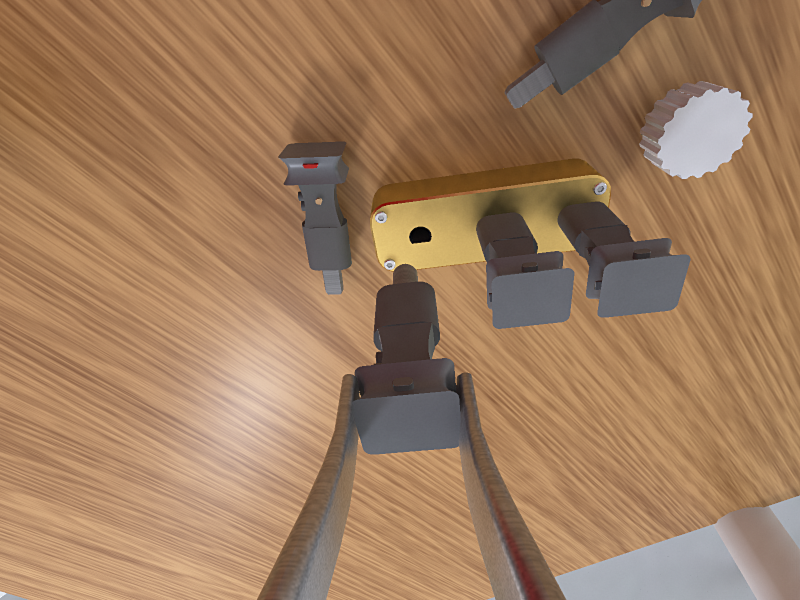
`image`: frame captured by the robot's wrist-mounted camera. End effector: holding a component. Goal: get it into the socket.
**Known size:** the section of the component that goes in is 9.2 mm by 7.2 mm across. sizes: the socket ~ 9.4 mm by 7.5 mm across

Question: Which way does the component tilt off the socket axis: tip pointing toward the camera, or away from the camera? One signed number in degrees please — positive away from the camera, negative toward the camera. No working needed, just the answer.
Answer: 0
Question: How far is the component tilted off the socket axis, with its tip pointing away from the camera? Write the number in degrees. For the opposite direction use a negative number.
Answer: 0
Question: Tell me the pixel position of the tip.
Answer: (405, 272)
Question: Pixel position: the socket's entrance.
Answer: (420, 236)
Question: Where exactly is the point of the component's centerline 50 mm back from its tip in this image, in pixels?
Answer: (407, 365)
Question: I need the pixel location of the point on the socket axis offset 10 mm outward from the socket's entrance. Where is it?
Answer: (421, 247)
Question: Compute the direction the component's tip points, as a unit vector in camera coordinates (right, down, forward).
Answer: [0.00, -0.58, 0.81]
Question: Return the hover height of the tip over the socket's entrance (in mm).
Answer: 29 mm
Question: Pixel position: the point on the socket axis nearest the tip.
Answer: (423, 271)
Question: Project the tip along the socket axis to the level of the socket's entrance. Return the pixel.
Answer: (404, 237)
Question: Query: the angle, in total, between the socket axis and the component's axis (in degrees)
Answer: 0°
